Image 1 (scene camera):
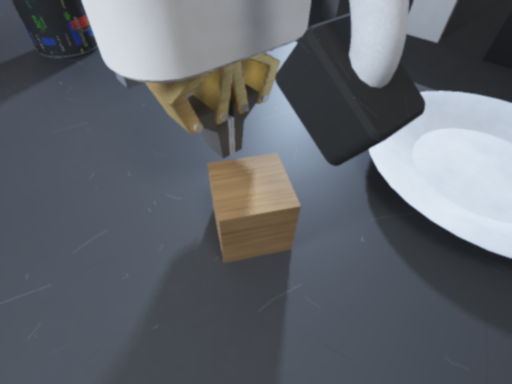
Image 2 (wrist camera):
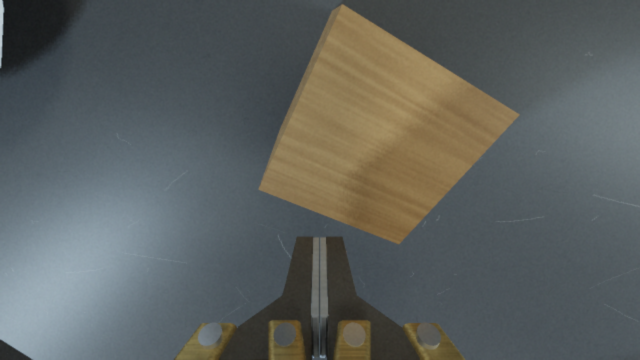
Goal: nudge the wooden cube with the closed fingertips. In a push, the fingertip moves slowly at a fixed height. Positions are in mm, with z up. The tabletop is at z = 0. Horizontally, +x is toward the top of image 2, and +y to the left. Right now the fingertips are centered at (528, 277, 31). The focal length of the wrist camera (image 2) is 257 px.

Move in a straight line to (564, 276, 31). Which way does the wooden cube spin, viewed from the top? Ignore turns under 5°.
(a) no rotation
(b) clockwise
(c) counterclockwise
b

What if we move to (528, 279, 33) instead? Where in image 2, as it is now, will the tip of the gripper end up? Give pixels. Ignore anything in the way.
(311, 263)

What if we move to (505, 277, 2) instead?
(318, 242)

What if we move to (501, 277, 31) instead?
(319, 306)

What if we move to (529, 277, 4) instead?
(319, 206)

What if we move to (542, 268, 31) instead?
(348, 228)

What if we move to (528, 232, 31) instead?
(454, 258)
